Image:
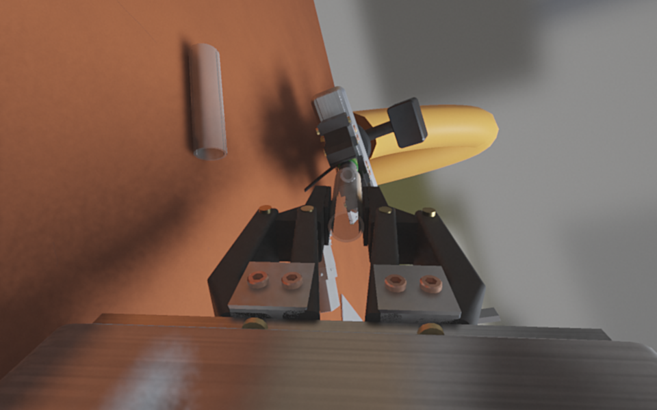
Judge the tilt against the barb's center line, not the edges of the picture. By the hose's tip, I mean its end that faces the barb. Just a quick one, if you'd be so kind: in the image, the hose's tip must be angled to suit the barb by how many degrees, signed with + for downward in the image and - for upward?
+8°

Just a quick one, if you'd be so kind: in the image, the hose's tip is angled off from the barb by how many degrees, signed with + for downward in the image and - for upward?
-8°
